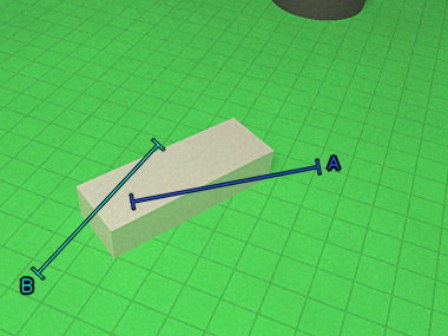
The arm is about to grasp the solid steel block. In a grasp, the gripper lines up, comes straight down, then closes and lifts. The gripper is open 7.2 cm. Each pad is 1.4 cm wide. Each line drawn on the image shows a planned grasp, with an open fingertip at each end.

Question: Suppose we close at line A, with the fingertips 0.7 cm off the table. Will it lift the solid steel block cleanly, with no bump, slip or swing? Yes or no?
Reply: No
